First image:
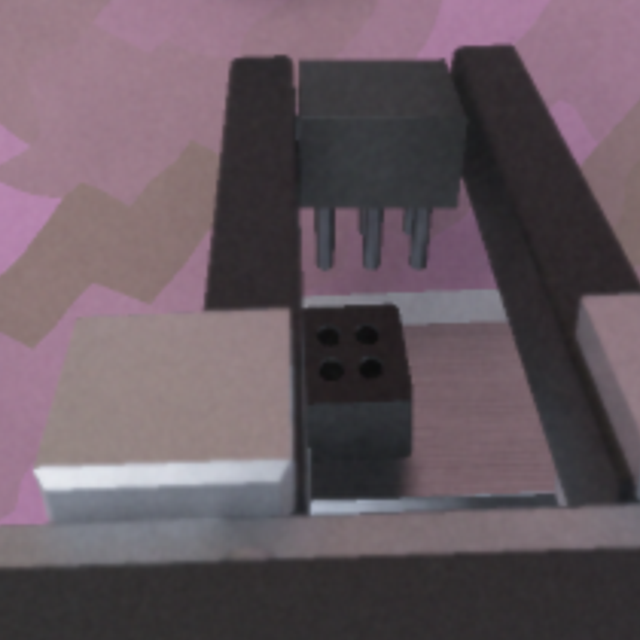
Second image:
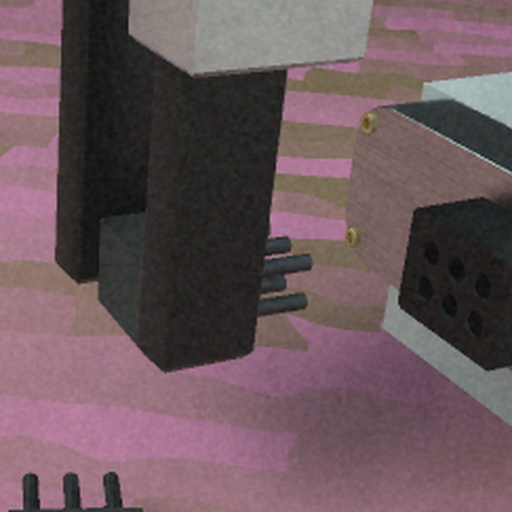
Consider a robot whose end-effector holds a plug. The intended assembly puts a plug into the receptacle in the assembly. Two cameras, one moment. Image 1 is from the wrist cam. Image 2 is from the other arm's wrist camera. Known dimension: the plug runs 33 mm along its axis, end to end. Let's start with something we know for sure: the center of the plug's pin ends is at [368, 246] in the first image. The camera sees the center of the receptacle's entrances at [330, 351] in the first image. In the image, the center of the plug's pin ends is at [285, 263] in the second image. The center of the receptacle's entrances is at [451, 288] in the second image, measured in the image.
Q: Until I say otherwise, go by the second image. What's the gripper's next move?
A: Tilt the plug's back end 3 deg toward the viewer, pivoting on its tip. Shift the plug 10.7 mm toward the bottom of the picture and 2.2 mm toward the viewer. Then slide it straight in.
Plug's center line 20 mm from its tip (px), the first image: [373, 154]
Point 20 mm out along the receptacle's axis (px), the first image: [327, 278]
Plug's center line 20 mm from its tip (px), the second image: [190, 278]
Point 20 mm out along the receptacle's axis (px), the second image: [369, 304]
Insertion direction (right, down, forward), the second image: [0.90, -0.20, 0.38]
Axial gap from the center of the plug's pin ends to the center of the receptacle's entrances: 35.7 mm
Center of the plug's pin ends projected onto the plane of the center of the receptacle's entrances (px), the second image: [435, 236]
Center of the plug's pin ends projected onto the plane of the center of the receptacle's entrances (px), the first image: [370, 386]
